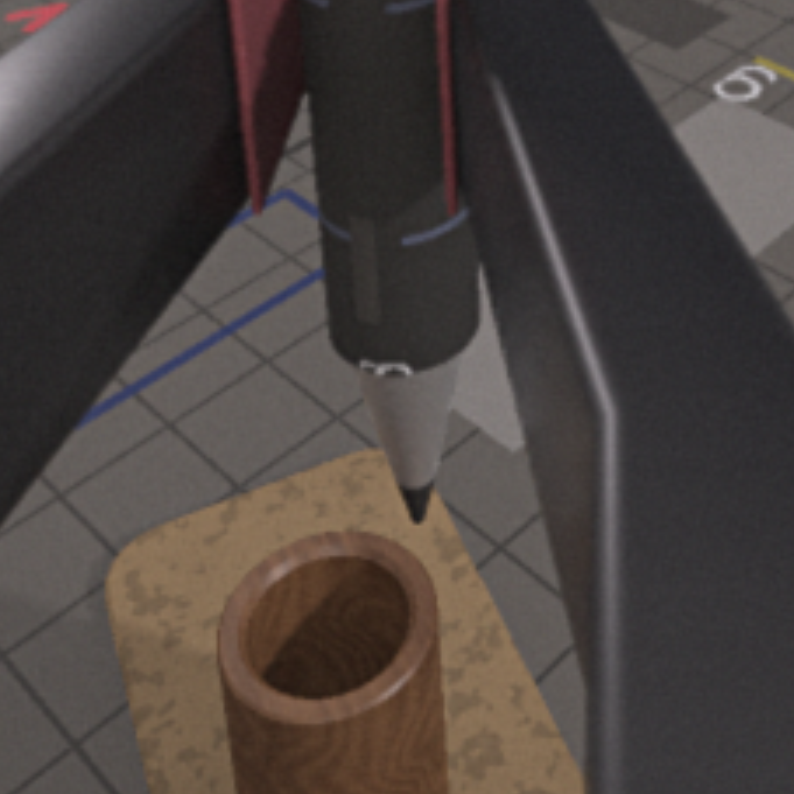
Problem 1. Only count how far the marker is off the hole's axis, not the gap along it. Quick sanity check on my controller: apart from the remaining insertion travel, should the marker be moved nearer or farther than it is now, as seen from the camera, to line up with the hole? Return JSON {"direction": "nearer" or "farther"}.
{"direction": "nearer"}

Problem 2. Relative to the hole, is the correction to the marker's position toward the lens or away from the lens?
Toward the lens

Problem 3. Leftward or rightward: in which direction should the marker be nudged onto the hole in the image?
Leftward

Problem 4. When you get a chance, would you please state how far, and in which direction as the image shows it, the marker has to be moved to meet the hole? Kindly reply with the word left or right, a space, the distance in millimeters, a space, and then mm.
left 10.8 mm
